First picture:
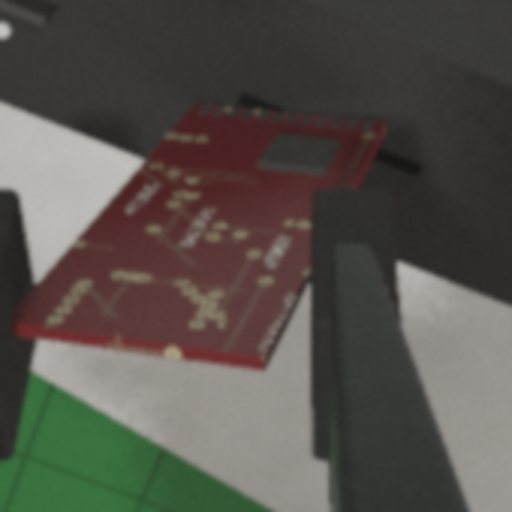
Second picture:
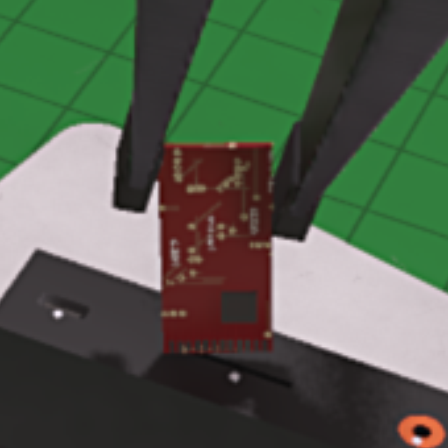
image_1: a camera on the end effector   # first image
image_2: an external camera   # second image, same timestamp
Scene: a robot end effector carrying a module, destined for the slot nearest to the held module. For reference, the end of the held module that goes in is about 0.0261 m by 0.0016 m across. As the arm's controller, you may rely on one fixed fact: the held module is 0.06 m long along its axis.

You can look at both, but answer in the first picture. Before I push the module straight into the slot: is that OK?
No. Tilt the module's back end 8° right, pivoting on its tip. Twist it 21° clockwise, as seen from its back end. Move the module 6 mm right and 2 mm to the far side. Then slide it straight in.
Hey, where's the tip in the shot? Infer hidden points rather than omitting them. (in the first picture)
[289, 117]
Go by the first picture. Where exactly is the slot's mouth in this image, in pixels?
[330, 135]
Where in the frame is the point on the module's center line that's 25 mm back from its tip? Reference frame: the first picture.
[236, 194]
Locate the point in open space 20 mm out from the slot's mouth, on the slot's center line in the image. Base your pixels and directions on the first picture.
[315, 204]
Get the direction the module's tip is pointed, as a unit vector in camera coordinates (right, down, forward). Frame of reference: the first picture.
[0.24, -0.46, 0.86]
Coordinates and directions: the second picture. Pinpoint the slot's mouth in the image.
[240, 367]
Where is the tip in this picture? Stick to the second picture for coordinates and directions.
[218, 351]
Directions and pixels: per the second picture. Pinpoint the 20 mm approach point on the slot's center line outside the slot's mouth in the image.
[250, 305]
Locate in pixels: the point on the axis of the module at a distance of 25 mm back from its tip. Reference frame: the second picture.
[216, 268]
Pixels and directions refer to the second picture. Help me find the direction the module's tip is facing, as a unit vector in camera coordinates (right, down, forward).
[0.02, 0.81, 0.59]
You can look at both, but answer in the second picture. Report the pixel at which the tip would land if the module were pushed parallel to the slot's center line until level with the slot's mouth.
[217, 356]
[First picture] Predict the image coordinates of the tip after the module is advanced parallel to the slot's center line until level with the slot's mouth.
[290, 111]
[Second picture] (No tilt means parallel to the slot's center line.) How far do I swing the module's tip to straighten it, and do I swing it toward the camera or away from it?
2°, away from the camera
